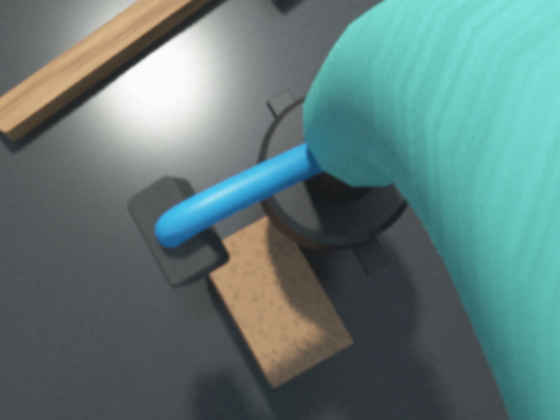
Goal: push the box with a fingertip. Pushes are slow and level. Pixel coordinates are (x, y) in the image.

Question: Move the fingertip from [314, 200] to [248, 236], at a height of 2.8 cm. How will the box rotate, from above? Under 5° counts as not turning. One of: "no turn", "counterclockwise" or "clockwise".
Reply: counterclockwise
